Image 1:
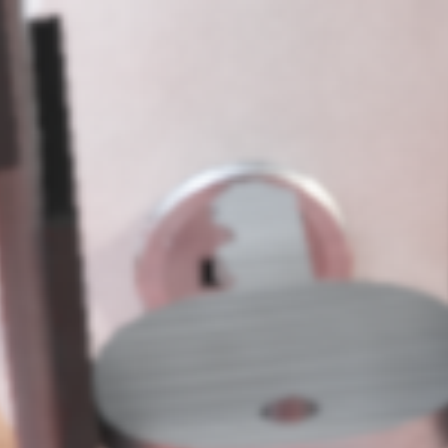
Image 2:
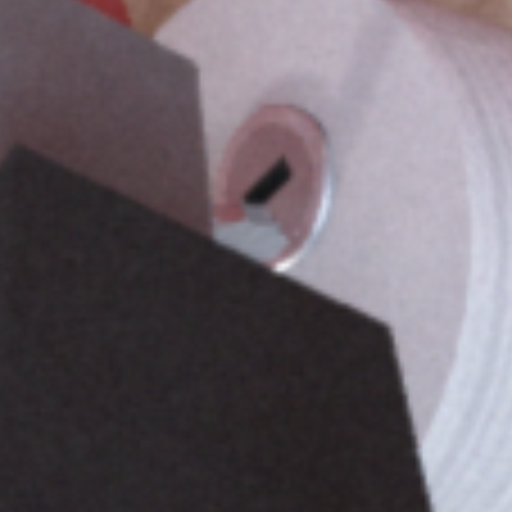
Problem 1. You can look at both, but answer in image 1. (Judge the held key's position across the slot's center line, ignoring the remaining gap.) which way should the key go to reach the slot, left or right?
left
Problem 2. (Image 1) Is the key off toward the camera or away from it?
toward
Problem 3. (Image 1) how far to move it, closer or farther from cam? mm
farther, 6.6 mm
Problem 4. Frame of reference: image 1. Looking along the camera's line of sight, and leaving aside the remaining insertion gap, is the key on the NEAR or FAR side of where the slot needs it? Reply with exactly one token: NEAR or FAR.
NEAR
